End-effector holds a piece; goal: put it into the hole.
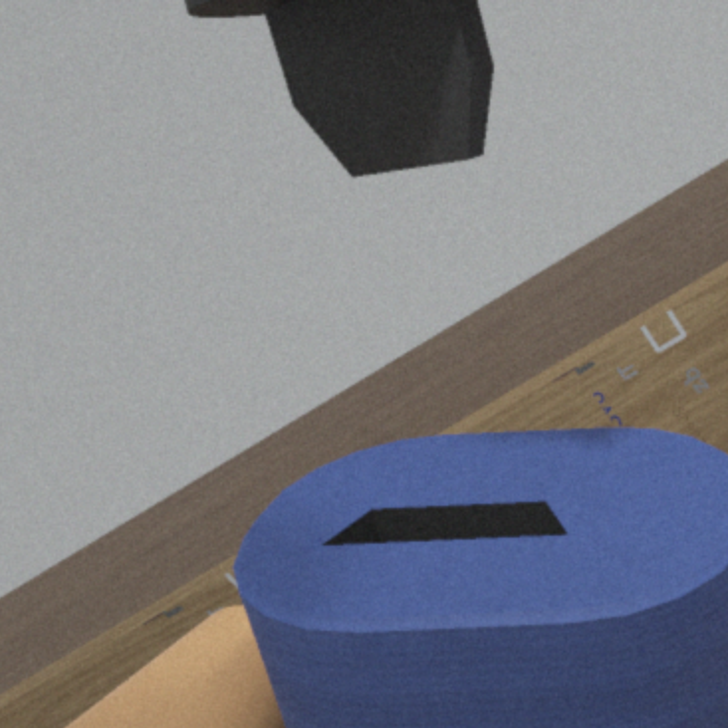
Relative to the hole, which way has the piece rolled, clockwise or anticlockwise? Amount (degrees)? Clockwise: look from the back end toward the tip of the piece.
Clockwise, 32°
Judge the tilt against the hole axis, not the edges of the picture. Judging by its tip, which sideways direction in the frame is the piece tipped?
Right
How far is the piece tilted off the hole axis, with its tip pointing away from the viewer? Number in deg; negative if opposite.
-13
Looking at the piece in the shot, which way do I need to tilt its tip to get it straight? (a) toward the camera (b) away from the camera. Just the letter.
b
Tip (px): [423, 165]
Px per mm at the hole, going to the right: 20.7
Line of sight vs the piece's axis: 88°
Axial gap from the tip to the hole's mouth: 18 mm
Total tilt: 14°
